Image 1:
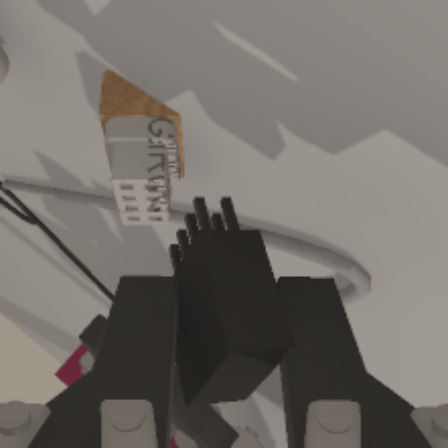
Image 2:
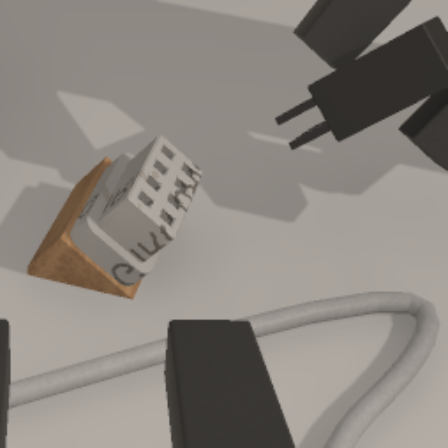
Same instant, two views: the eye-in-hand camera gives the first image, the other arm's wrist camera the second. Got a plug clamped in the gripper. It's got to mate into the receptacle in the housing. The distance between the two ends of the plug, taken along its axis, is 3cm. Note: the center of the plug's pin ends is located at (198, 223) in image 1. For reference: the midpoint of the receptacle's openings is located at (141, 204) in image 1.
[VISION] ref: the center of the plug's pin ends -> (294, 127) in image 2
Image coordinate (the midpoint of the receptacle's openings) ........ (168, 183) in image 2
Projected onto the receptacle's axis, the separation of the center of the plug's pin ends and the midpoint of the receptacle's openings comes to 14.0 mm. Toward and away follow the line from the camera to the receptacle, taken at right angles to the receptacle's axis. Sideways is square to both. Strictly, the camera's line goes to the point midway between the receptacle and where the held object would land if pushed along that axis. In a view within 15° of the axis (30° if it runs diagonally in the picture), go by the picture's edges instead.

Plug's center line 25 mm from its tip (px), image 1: (231, 350)
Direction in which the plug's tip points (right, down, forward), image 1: [-0.22, -0.80, 0.55]
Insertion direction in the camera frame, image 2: [-0.57, 0.52, 0.64]
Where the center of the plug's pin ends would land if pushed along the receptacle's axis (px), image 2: (243, 168)
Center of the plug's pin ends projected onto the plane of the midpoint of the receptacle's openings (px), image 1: (199, 157)
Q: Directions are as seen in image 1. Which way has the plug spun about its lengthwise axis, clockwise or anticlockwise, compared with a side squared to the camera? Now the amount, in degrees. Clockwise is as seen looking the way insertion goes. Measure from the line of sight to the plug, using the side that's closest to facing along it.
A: Clockwise, 26°
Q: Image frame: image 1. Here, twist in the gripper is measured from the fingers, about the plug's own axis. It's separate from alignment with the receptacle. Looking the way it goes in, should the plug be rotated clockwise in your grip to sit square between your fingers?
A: No
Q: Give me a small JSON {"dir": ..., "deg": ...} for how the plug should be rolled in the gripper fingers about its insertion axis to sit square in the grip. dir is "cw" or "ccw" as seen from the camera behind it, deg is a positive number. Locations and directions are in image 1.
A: {"dir": "ccw", "deg": 19}
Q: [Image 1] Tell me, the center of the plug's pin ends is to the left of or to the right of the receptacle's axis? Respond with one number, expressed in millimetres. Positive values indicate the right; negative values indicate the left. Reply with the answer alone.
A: 11.3
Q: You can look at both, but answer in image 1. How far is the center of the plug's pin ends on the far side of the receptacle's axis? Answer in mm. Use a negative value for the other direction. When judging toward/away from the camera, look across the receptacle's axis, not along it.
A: -21.4
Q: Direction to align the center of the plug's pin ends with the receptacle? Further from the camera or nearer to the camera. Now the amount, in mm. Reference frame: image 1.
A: Further, 21.4 mm
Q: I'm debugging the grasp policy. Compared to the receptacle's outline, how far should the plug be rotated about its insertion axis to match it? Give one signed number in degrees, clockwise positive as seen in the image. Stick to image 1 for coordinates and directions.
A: -20°
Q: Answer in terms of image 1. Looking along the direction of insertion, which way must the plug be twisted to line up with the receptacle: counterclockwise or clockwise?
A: counterclockwise
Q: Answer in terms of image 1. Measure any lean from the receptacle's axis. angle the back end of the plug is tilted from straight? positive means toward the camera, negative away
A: +8°
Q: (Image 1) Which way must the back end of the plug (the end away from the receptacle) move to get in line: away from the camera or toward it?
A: Away from the camera
